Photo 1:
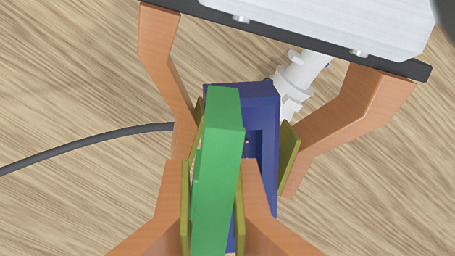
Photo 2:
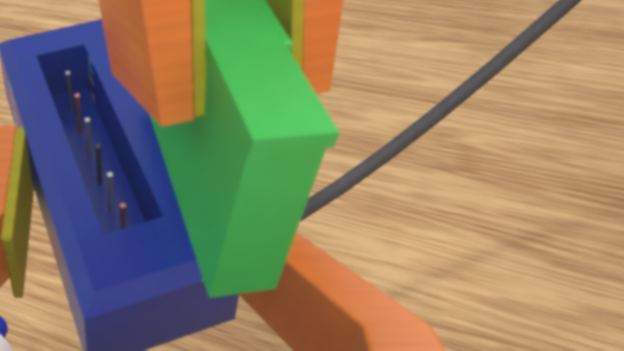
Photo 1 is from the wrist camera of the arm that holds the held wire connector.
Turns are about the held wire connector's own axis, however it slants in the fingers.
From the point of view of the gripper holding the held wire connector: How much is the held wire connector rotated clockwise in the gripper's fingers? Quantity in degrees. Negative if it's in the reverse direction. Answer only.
8

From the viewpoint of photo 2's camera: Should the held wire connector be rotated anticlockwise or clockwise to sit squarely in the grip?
anticlockwise

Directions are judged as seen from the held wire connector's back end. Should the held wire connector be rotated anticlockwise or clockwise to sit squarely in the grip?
anticlockwise
